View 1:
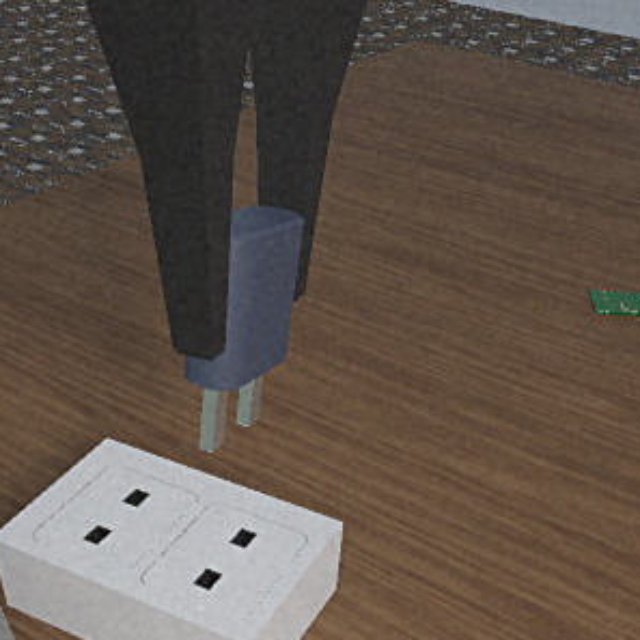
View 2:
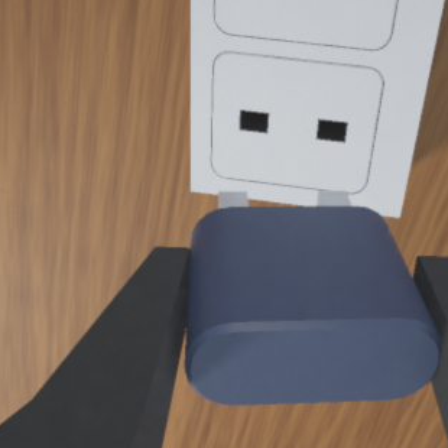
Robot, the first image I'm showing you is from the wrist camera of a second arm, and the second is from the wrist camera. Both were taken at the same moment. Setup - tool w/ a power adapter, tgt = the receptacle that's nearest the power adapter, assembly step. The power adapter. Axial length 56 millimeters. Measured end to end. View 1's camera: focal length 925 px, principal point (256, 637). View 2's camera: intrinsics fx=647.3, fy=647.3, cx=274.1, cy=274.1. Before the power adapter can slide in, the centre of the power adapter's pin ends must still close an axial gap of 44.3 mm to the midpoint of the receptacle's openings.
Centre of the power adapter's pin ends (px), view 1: (229, 434)
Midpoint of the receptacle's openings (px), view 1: (226, 558)
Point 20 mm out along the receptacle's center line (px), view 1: (225, 507)
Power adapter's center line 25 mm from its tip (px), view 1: (238, 345)
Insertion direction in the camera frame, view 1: [-0.02, 0.69, 0.73]
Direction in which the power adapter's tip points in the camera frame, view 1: [-0.11, 0.81, 0.58]
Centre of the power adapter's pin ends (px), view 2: (282, 198)
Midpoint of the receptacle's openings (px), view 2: (292, 126)
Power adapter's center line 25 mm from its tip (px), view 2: (294, 257)
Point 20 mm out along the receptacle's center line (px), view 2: (284, 154)
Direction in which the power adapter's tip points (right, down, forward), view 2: [-0.08, -0.55, 0.83]
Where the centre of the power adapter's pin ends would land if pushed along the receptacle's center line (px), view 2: (301, 127)
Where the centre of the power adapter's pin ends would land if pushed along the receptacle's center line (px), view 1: (230, 553)
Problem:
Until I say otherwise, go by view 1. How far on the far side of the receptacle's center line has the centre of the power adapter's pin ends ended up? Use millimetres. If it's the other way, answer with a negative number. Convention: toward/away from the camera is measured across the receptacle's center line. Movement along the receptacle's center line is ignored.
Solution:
2.1
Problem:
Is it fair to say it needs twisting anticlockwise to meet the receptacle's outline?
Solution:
No
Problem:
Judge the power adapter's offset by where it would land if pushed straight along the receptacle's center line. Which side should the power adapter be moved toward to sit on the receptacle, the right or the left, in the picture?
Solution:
left
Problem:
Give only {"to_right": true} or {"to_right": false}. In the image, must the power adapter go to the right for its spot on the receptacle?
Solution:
{"to_right": false}
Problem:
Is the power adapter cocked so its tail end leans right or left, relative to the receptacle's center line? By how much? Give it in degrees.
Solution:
Right, 6°
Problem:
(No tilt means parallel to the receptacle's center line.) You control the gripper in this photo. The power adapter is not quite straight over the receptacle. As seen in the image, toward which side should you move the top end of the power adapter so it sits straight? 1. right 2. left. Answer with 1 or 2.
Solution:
2
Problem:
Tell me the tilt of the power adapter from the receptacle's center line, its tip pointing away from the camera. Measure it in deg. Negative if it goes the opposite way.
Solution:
-11
